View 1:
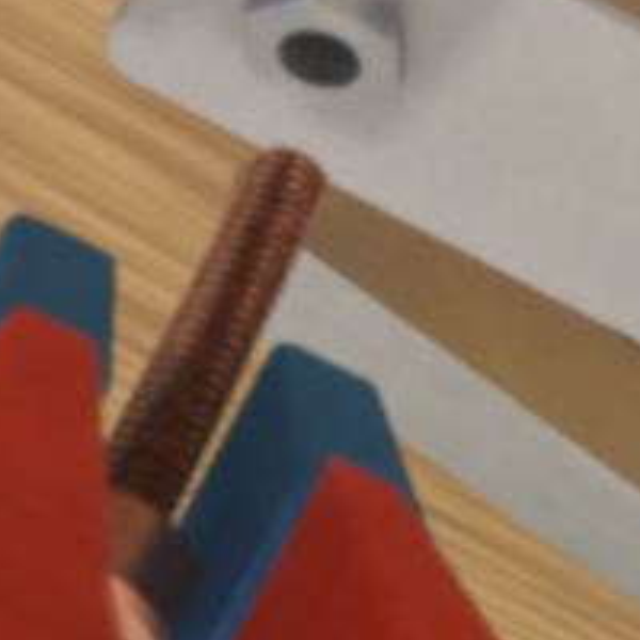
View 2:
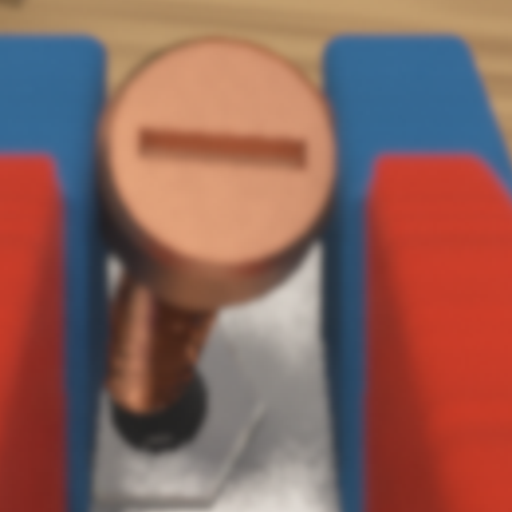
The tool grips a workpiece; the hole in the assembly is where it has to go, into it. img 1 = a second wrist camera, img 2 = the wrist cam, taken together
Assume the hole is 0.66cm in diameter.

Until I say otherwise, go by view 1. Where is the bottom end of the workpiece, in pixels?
[292, 173]
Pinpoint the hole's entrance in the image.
[318, 59]
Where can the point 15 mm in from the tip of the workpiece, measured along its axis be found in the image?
[211, 336]
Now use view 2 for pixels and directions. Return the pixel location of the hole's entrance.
[158, 401]
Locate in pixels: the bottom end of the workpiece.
[144, 361]
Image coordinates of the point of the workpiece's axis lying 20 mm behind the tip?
[183, 256]
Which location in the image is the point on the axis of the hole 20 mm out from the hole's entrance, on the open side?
[150, 303]
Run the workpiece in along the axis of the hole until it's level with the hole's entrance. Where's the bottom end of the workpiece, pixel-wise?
[149, 412]
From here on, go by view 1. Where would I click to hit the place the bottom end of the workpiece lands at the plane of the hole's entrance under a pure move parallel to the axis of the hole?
[329, 58]
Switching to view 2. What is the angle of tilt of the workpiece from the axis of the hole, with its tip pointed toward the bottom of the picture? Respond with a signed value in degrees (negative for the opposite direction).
-1
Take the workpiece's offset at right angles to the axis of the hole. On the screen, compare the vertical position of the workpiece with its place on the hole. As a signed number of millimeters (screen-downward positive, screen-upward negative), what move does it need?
-0.7 mm
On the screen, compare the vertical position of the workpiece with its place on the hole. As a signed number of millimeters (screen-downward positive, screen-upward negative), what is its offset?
+0.7 mm
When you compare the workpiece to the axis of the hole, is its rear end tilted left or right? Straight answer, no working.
right
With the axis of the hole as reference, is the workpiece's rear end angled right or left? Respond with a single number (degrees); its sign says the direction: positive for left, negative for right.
-7
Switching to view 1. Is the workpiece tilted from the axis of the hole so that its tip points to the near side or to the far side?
far side
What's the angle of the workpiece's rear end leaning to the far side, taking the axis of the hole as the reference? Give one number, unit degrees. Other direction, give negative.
-3
